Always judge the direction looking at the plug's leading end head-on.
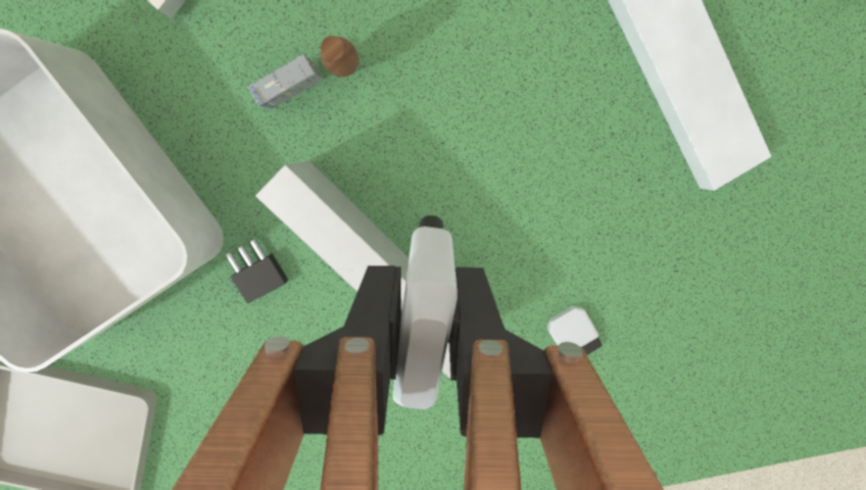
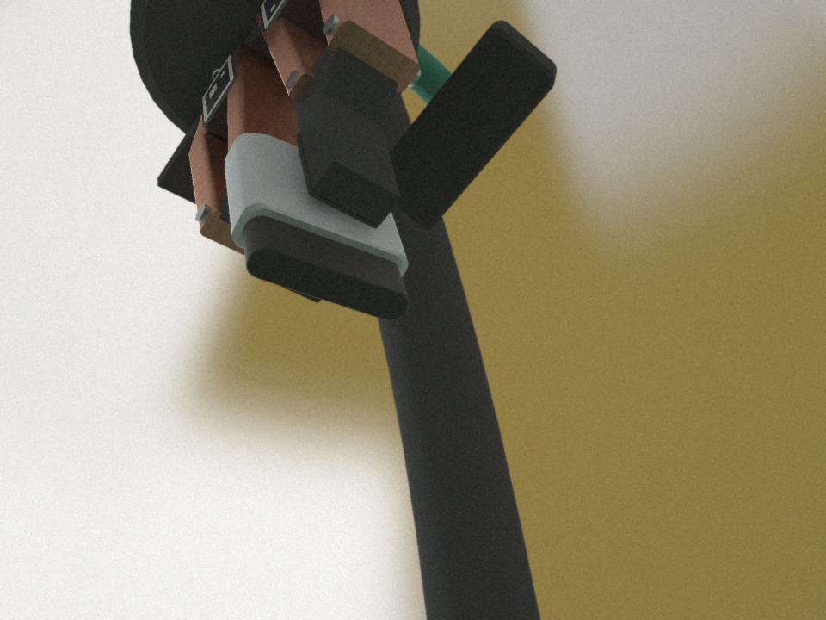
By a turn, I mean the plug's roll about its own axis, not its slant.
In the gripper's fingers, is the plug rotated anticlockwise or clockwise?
anticlockwise
